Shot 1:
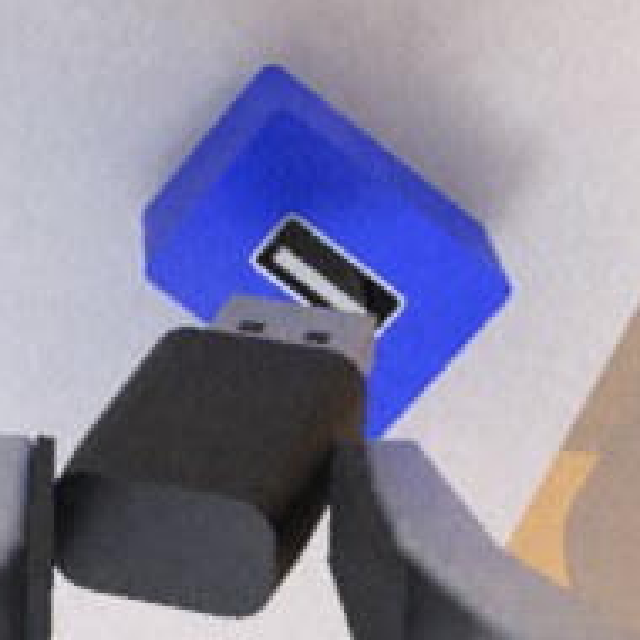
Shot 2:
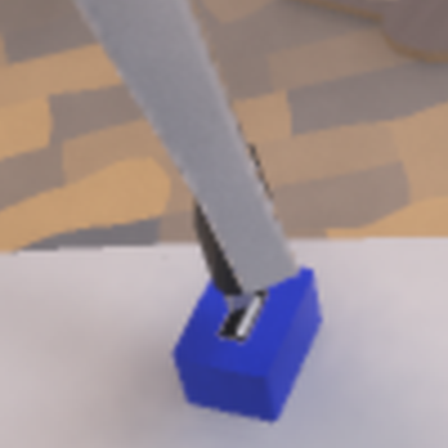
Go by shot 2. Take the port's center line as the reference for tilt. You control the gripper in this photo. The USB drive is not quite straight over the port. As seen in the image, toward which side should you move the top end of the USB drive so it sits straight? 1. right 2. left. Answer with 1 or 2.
2
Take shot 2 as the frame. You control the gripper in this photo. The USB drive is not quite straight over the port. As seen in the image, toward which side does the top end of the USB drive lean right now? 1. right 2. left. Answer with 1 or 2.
1
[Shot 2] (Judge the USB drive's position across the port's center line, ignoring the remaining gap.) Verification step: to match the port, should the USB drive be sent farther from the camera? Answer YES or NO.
YES
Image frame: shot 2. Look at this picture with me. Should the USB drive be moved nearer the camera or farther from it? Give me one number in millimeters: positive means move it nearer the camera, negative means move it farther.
-3.4 mm
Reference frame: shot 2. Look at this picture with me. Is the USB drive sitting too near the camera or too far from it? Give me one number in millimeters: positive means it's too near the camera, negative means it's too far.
+3.4 mm
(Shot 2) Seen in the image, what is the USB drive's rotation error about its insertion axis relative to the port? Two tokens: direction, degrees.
anticlockwise 37
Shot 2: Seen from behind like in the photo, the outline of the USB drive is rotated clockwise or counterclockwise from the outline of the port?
counterclockwise
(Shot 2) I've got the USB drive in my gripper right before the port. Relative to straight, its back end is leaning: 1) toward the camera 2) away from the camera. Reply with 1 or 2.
1
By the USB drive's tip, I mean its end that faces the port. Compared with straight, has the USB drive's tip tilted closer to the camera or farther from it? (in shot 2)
Farther from the camera.
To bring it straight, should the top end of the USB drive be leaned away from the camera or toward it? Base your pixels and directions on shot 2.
Lean it 20 degrees away from the camera.
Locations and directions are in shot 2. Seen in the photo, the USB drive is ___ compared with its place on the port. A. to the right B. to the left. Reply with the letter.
B
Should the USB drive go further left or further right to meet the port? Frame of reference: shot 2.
right
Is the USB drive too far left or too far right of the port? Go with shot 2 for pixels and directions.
left
